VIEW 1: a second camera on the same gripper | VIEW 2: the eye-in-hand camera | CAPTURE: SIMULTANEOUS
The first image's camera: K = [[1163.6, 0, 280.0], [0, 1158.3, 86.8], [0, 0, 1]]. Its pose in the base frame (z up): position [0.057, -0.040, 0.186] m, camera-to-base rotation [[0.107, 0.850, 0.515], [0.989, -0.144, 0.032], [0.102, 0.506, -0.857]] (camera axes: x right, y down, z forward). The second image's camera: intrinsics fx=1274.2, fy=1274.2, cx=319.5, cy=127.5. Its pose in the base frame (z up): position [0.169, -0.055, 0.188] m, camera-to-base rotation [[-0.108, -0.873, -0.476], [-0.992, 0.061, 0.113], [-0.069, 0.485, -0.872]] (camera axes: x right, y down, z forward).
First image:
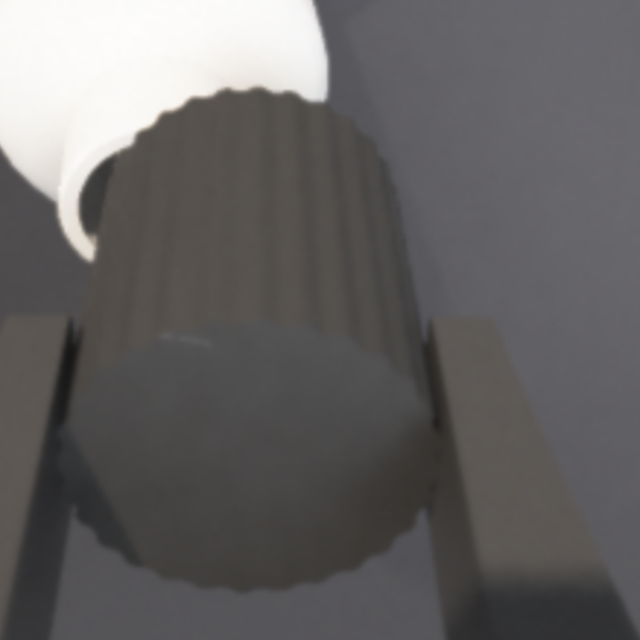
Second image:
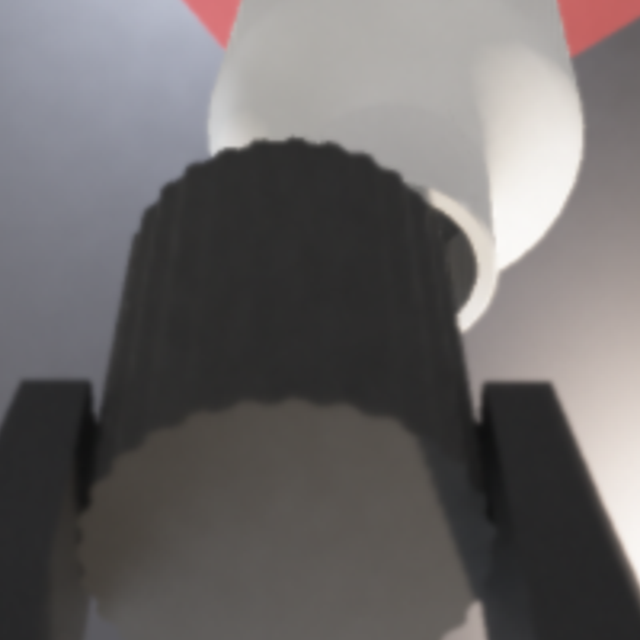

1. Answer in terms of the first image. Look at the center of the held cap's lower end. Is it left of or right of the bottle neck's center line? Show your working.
Leading end at [251, 212], bottle neck at [160, 208]
Gap along the axis ≈ 1.1 mm
Pushed straight on, it lands at [250, 203]
Its miss has a component of 90.7 px right
Scale that way ≈ 12.23 px/mm
Offset = 90.7 / 12.23 = 7.4 mm
Answer: right

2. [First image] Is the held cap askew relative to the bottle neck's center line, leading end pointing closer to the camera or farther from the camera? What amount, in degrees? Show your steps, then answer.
Leading end at [251, 212]
20 mm back along its center line: [250, 387]
If it were straight, that would be at [276, 390]
The difference has a component of 4.5 px closer to the camera
At about 10.86 px/mm, that's 4.5 / 10.86 = 0.4 mm
Its back end leans asin(0.4 / 20) = 1° that way, so its leading end points farther from the camera
Answer: farther, 1°

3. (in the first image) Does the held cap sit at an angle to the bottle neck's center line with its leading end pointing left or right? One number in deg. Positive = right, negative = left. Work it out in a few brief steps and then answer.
Leading end at [251, 212]
20 mm back along its center line: [250, 387]
If it were straight, that would be at [276, 390]
The difference has a component of 25.4 px left
At about 15.01 px/mm, that's 25.4 / 15.01 = 1.7 mm
Its back end leans asin(1.7 / 20) = 5° that way, so its leading end points right
Answer: 5

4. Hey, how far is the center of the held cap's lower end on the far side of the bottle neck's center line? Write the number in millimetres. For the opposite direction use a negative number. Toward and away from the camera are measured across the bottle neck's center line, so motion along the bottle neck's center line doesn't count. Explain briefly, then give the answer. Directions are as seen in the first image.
The first image: leading end at [251, 212], bottle neck at [160, 208]
The second image: leading end at [288, 273], bottle neck at [388, 270]
Let g be the gap along the axis, d the offset away from the first image's camera, and s the offset to the right in the first image
s ≈ 7.4 mm
In the first image it looks 0.6 mm out along the axis: 0.59 g + 0.8 d - 0.05 s = 0.6
In the second image it looks 0.6 mm out along the axis: 0.58 g - 0.81 d + 0.03 s = 0.6
Solving: g = 1.2 mm, d = 0.4 mm
Answer: 0.4
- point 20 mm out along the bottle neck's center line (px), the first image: [163, 385]
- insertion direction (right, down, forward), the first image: [-0.10, -0.51, 0.86]
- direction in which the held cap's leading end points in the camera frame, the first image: [-0.02, -0.49, 0.87]
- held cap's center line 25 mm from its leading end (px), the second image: [286, 533]
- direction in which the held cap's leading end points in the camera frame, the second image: [-0.02, -0.50, 0.86]
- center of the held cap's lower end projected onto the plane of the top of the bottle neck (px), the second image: [290, 264]

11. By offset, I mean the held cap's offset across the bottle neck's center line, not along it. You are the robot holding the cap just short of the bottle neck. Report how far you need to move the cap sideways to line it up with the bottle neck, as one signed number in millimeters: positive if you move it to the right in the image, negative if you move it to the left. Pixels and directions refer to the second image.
+7.4 mm

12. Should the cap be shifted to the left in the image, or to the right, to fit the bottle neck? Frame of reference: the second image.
It should be shifted to the right.
